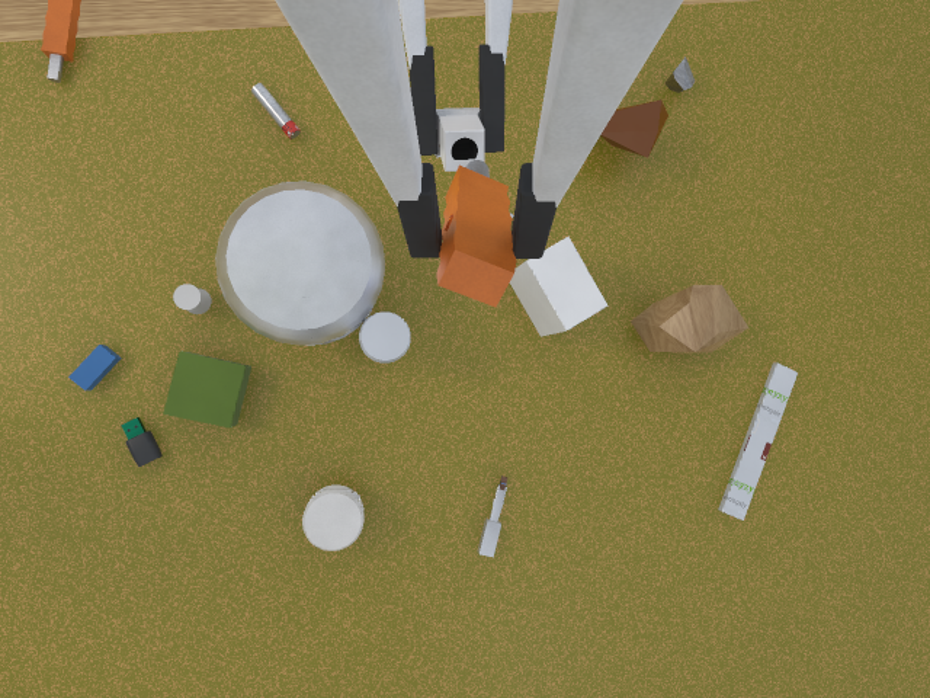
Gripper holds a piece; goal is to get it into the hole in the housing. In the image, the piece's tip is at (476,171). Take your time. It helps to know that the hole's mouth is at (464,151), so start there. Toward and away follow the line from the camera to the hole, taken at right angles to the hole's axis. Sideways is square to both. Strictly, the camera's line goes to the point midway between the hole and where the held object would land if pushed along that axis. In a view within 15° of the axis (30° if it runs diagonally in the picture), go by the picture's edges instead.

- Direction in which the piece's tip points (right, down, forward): [0.02, -0.59, 0.81]
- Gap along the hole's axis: 11 mm
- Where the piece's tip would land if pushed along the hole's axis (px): (472,160)

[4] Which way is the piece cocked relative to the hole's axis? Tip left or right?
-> Right

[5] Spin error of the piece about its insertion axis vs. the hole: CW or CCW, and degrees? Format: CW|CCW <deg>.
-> CW 23.5

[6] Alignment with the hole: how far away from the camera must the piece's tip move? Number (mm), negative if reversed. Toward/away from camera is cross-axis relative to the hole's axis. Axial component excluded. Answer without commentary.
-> -4
